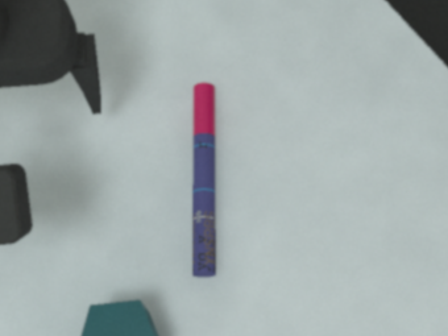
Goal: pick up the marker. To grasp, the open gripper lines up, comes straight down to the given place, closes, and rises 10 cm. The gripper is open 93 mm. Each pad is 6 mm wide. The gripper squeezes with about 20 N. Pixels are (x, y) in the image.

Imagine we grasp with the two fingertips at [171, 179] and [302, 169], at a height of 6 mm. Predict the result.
It's held firmly, and lifts cleanly.
